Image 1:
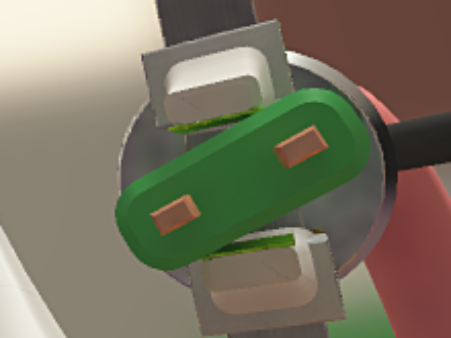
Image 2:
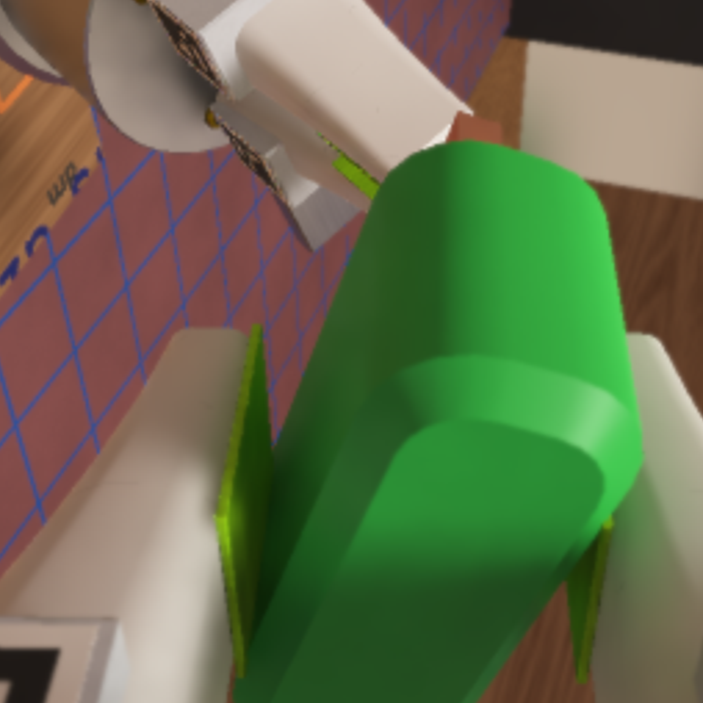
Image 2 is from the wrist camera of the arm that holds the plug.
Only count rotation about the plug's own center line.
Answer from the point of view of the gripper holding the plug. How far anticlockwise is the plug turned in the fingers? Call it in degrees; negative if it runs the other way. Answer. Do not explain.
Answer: -19

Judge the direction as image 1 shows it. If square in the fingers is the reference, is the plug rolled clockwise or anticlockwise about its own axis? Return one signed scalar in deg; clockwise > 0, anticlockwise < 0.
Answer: -19

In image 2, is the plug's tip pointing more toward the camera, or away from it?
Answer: away

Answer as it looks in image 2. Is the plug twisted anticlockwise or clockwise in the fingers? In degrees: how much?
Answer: 19° clockwise

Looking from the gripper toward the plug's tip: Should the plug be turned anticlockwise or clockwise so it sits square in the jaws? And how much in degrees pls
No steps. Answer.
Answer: 19° anticlockwise
